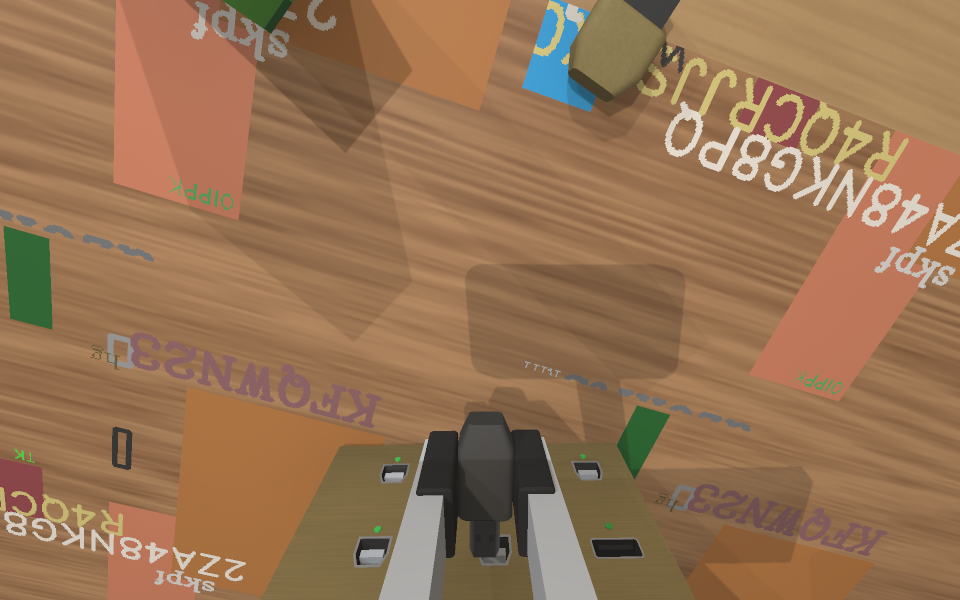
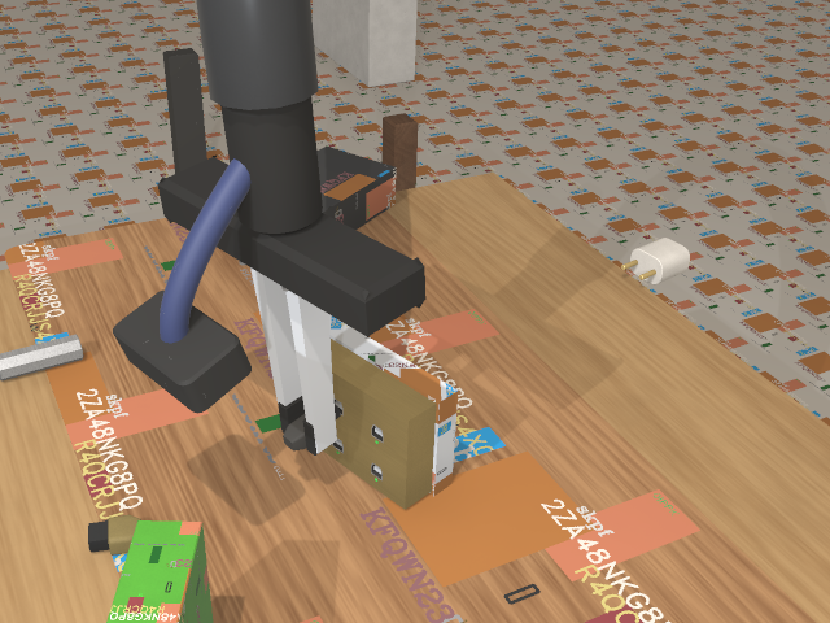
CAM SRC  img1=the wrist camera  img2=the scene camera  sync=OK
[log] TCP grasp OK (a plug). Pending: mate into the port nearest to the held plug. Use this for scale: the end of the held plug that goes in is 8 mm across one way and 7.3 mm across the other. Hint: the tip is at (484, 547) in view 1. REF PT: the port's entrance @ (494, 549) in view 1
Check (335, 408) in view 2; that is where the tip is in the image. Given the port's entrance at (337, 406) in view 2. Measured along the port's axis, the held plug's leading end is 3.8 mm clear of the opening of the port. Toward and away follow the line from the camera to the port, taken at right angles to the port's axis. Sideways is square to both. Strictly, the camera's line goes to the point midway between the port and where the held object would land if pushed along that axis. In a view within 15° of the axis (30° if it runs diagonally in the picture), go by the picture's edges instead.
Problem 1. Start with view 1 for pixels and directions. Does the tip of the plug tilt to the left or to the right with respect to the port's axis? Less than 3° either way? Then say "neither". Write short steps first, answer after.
Tip at (484, 547)
30 mm back along its center line: (485, 441)
If it were straight, that would be at (482, 454)
The difference has a component of 2.6 px to the right
At about 4.01 px/mm, that's 2.6 / 4.01 = 0.6 mm
Its rear end leans asin(0.6 / 30) = 1° that way, so its tip points to the left
Final answer: neither
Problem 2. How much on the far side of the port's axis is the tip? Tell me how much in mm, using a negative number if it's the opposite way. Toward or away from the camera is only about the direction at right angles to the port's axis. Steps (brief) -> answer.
View 1: tip at (484, 547), port at (494, 549)
View 2: tip at (335, 408), port at (337, 406)
Let g be the gap along the axis, d the offset away from view 1's camera, and s the offset to the right in view 1
s ≈ -2.6 mm
In view 1 it looks 0.5 mm out along the axis: 0.62 g + 0.78 d + 0.01 s = 0.5
In view 2 it looks 1.4 mm out along the axis: 0.85 g + 0.39 d + 0.36 s = 1.4
Solving: g = 3.8 mm, d = -2.4 mm
Final answer: -2.4
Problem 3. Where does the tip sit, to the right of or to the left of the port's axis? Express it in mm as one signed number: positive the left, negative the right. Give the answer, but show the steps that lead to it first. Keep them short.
Tip at (484, 547), port at (494, 549)
Gap along the axis ≈ 3.8 mm
Pushed straight in, it lands at (484, 557)
Its miss has a component of 9.6 px to the left
Scale that way ≈ 3.66 px/mm
Offset = 9.6 / 3.66 = 2.6 mm
Final answer: +2.6
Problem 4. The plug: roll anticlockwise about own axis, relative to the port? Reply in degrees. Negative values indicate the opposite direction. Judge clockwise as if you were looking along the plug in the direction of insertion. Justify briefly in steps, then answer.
Across its tip, its midline runs from (469, 546) to (499, 547)
Matched to the port, that would run from (469, 547) to (499, 547)
So it's rolled about 0°
Final answer: 0
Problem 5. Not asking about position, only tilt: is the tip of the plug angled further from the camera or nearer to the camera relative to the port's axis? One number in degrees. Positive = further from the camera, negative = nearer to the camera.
-11
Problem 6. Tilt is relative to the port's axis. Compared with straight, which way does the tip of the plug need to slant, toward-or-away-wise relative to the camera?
Away from the camera
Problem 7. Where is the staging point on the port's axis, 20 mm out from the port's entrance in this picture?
(493, 492)
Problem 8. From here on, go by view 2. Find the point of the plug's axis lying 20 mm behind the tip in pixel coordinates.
(310, 427)
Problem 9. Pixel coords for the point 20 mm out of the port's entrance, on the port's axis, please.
(312, 421)
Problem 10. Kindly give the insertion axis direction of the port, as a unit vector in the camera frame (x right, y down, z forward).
[0.70, -0.37, 0.62]
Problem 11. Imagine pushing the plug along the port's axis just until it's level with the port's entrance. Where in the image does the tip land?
(340, 405)
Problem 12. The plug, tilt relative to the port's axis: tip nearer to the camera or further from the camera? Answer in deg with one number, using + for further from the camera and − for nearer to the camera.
-9
